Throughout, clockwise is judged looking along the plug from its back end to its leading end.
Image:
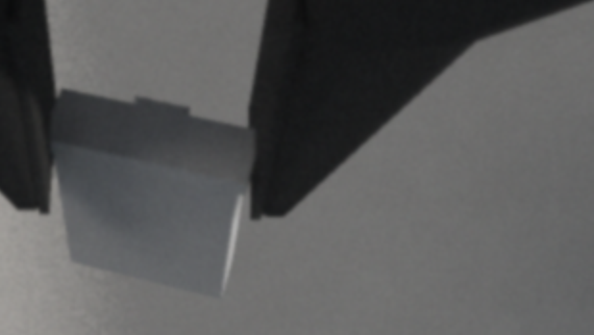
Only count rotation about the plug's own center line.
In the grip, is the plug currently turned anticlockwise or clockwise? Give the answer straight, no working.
clockwise
